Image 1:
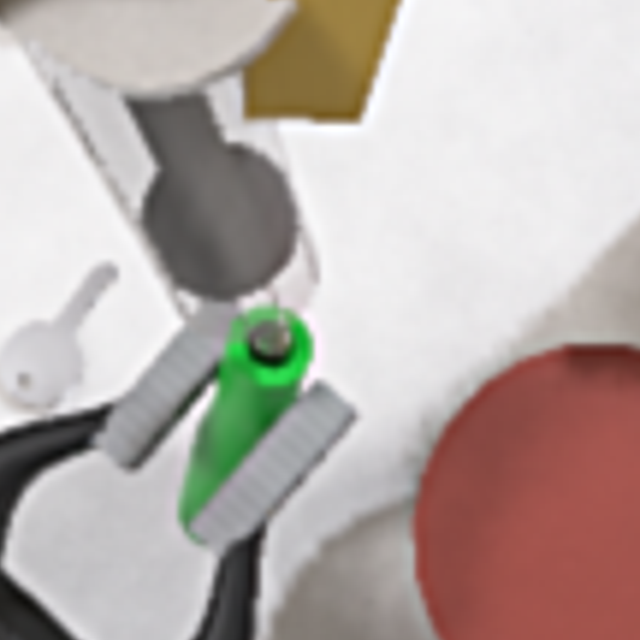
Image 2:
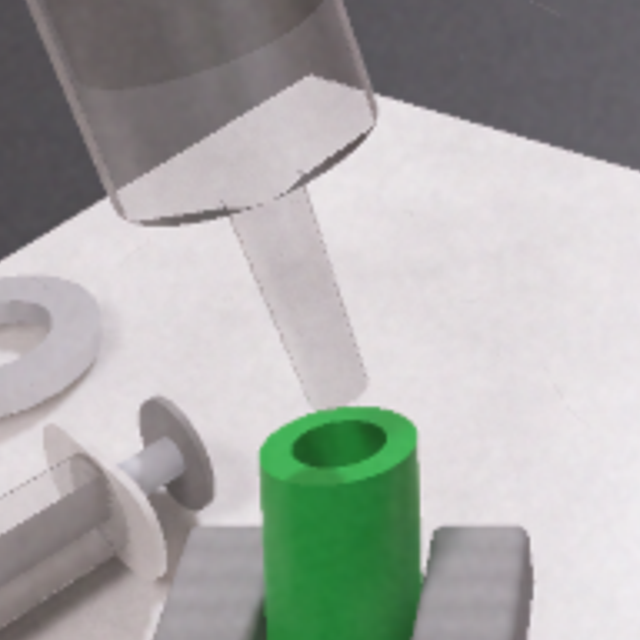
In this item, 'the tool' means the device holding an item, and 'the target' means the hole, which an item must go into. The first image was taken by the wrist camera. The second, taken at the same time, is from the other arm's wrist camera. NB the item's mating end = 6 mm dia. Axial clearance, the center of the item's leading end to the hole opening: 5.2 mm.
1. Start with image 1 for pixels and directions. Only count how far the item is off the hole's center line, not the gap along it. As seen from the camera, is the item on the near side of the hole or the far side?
near

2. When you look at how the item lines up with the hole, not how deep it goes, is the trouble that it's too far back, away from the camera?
No

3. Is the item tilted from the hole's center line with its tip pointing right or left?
right
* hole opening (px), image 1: (271, 344)
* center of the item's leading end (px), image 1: (272, 338)
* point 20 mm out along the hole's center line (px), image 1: (291, 283)
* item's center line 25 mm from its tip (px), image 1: (237, 258)
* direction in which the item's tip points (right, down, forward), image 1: [0.30, 0.26, 0.92]
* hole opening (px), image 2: (339, 443)
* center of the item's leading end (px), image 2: (338, 391)
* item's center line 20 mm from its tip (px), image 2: (256, 173)
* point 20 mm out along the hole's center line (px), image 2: (330, 204)
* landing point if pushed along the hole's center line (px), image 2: (341, 452)
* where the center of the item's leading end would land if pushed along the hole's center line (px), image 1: (267, 353)

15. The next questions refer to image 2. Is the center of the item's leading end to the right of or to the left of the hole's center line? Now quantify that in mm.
0.1 mm right
